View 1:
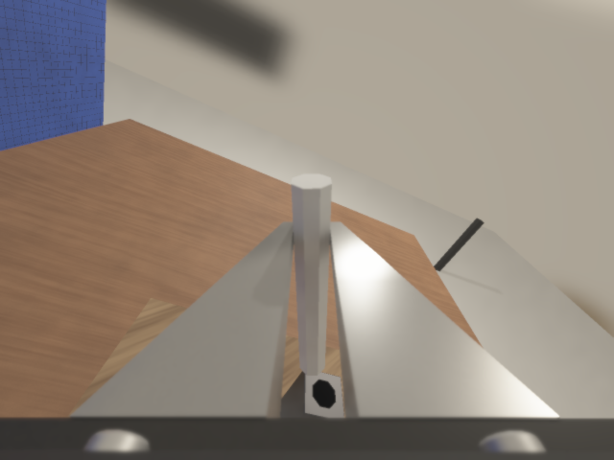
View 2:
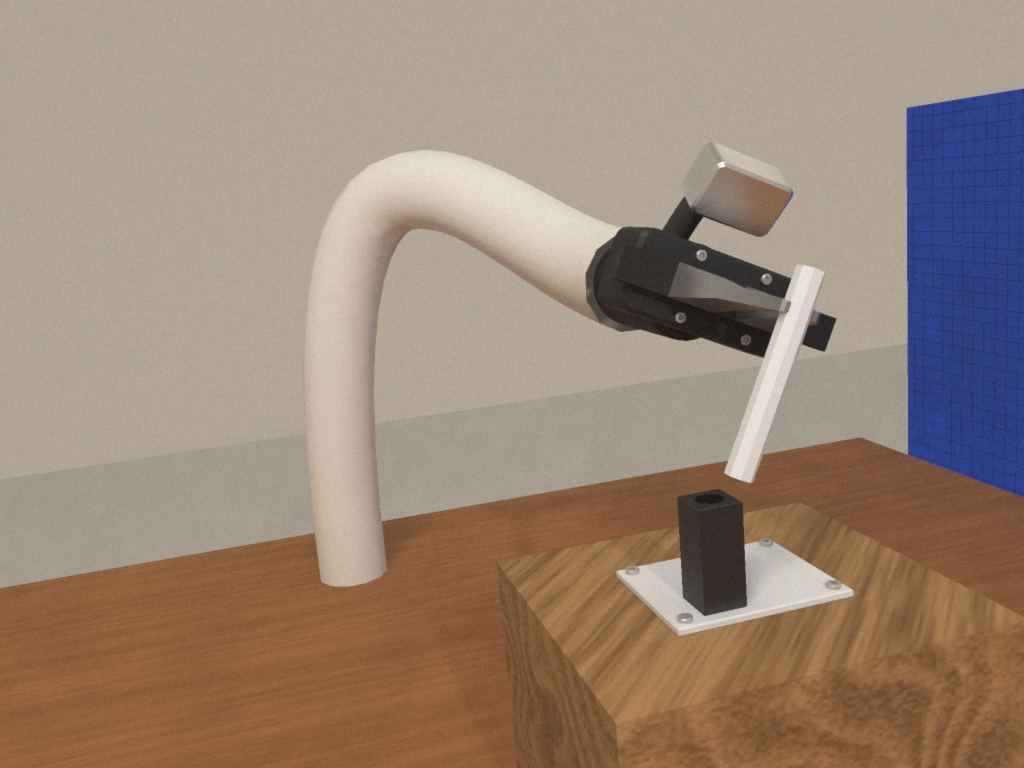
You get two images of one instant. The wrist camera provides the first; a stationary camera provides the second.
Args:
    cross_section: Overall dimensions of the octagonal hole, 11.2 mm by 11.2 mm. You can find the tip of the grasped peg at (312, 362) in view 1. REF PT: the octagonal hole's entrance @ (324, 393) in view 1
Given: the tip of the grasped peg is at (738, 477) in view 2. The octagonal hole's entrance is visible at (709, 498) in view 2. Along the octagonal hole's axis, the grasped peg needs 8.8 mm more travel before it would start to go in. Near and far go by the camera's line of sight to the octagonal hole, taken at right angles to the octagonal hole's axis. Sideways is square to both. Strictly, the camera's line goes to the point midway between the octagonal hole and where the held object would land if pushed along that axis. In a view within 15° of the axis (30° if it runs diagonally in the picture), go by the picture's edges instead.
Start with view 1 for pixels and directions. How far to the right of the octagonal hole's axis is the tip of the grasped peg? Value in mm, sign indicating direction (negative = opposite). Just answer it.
-11.6

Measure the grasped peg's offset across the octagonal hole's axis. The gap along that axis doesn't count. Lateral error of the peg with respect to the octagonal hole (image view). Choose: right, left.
Left

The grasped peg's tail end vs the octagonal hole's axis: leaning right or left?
Left

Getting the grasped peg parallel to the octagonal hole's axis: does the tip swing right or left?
Left
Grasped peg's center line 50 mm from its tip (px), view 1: (311, 276)
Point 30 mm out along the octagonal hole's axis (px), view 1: (357, 356)
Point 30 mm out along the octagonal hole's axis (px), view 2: (705, 425)
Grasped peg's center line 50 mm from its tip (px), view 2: (781, 355)
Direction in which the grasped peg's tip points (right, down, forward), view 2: [-0.31, 0.95, 0.08]
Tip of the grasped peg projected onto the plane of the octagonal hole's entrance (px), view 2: (739, 499)
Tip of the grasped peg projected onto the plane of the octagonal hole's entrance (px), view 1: (304, 373)
